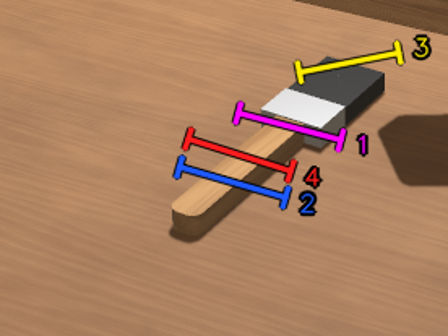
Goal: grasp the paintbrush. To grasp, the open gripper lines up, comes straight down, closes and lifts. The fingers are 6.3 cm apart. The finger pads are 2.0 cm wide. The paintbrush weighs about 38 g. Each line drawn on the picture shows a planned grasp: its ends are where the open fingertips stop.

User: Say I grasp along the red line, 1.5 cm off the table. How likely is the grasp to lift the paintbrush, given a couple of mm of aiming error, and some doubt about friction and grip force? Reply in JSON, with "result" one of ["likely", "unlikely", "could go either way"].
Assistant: {"result": "unlikely"}
